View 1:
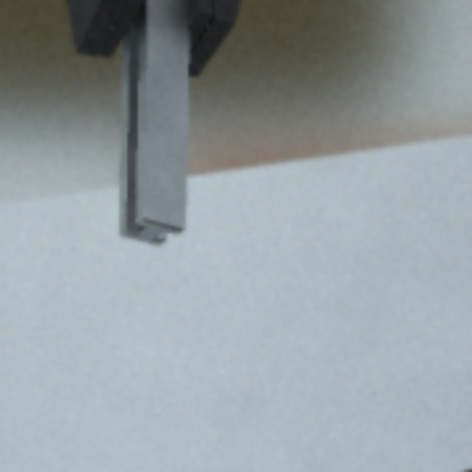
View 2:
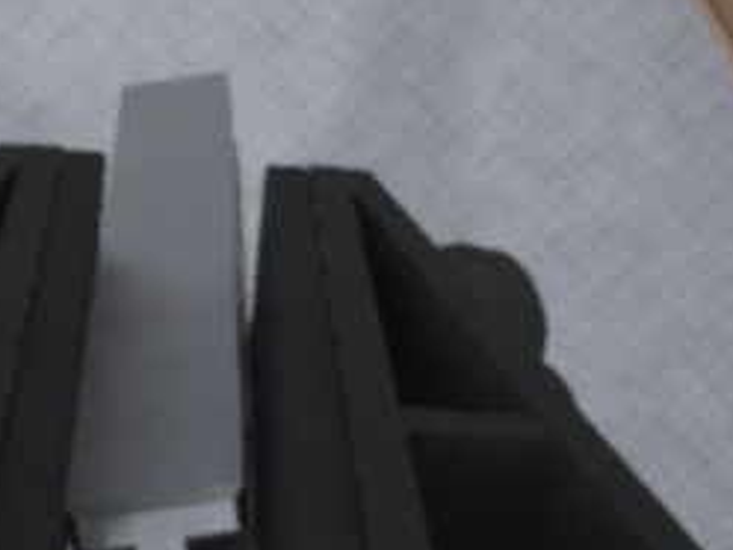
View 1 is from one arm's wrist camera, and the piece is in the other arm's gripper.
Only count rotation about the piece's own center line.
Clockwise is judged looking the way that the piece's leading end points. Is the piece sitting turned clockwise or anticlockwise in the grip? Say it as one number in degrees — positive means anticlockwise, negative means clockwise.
13

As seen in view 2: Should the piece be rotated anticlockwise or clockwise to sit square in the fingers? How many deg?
clockwise, 13 degrees
